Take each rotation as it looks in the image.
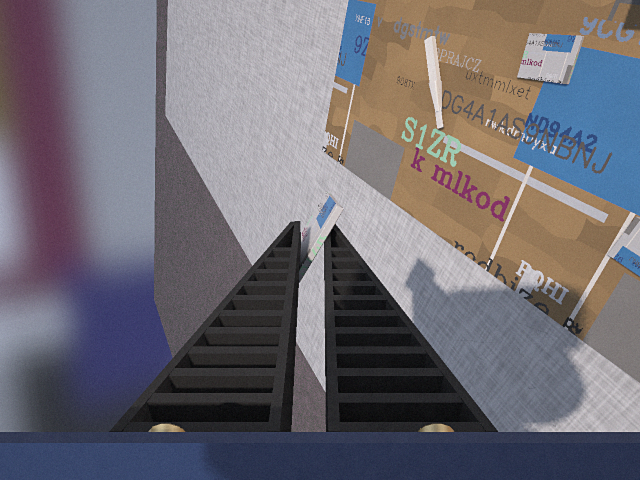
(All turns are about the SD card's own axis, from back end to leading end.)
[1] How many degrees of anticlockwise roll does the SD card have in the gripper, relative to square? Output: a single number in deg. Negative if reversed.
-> -31
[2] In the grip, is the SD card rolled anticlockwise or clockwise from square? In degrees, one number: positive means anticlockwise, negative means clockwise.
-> -31
